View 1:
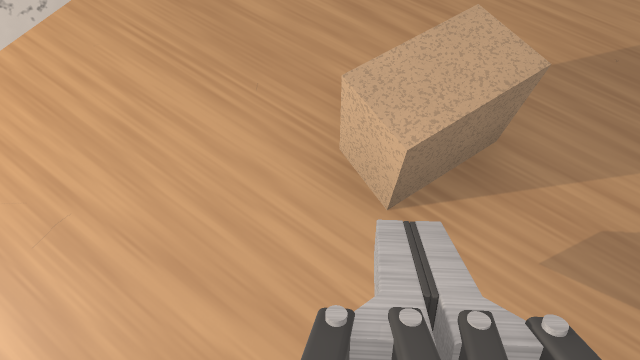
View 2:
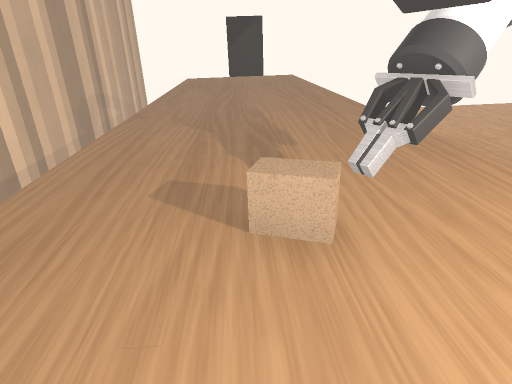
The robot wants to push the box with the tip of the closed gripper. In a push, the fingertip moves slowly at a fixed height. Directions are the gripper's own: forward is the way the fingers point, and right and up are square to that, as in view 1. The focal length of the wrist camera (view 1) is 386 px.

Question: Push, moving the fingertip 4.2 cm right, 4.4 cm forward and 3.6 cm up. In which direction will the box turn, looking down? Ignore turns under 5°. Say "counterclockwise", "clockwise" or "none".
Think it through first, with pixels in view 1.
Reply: The push goes from [406, 240] to [511, 99].
In view 1, it goes mostly up.
The center of mass is at [430, 112]. Projected to the push's height, it's at [437, 92].
The push's line passes right of the center of mass.
Pushing up, right of the center of mass, turns it counterclockwise.
Answer: counterclockwise

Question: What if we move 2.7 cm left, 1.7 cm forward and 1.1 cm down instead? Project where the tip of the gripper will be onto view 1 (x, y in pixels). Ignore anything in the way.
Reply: [323, 238]

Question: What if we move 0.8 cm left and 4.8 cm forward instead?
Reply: [370, 177]

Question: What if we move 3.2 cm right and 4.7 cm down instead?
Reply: [483, 352]
